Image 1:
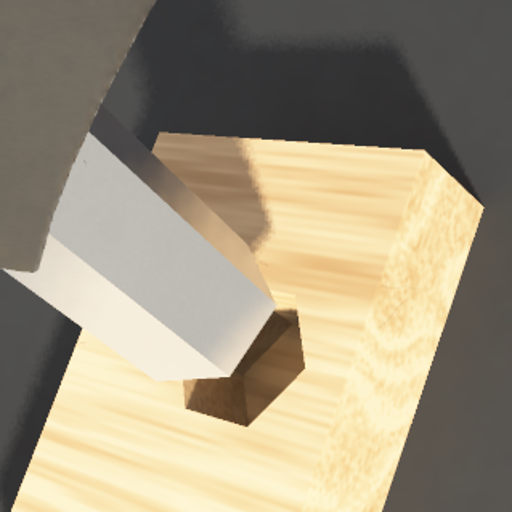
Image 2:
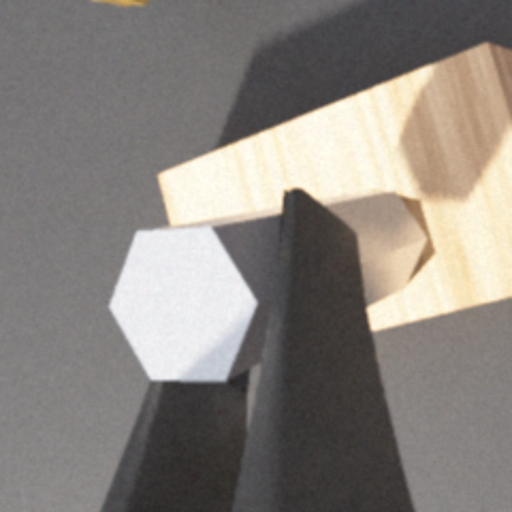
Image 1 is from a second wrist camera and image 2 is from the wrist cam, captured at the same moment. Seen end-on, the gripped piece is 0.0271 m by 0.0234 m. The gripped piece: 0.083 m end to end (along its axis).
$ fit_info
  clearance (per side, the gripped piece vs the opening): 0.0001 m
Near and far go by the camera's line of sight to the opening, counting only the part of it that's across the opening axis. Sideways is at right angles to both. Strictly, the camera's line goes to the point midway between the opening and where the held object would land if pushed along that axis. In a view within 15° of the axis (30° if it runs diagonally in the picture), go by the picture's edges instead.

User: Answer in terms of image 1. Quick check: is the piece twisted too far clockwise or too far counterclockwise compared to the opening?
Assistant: counterclockwise
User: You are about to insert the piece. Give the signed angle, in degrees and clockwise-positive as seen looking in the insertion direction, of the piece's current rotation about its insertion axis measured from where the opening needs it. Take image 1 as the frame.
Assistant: -17°
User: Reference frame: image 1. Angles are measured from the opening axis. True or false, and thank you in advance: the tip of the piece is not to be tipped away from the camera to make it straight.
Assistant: True
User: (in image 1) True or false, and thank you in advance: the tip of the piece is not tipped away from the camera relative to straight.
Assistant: False
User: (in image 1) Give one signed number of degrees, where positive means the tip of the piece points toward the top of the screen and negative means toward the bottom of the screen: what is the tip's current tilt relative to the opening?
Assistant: -5
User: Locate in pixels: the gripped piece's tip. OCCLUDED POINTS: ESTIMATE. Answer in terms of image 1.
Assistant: [202, 312]
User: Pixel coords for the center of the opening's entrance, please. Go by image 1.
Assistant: [239, 352]
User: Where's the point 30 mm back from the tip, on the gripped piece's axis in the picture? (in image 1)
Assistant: [100, 227]
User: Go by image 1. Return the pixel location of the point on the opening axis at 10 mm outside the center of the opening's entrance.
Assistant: [205, 332]
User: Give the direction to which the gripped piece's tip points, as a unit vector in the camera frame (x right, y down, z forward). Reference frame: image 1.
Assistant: [0.60, 0.46, 0.66]
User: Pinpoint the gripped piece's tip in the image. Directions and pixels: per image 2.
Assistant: [373, 241]
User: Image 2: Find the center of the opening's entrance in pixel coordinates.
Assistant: [387, 239]
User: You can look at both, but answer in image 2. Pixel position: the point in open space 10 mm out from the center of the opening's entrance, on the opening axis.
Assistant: [369, 242]
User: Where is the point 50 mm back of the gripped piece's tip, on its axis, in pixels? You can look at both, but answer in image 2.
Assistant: [278, 272]
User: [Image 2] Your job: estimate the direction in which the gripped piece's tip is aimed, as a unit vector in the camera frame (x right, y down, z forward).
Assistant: [0.41, -0.05, 0.91]
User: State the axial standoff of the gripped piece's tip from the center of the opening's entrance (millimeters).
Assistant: 12.7 mm
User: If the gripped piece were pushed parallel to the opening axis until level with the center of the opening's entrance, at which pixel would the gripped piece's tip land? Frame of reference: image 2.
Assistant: [395, 236]
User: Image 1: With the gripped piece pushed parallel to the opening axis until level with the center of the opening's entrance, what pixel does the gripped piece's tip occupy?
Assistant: [244, 339]
